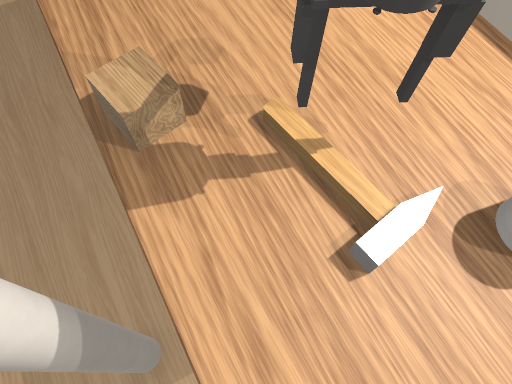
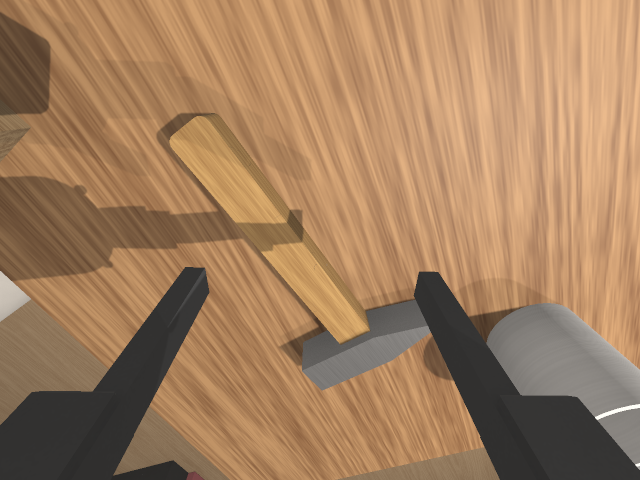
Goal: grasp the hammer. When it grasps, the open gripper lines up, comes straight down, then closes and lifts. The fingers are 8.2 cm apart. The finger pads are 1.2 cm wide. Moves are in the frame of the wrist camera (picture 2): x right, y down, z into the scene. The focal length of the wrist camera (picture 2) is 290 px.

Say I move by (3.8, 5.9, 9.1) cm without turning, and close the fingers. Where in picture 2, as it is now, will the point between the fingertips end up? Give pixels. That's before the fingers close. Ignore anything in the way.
(369, 346)

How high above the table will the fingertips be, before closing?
2.3 cm

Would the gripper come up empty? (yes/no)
no

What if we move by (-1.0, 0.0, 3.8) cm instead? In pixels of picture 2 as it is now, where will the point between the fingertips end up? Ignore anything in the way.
(295, 271)

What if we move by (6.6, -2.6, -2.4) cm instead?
(522, 209)
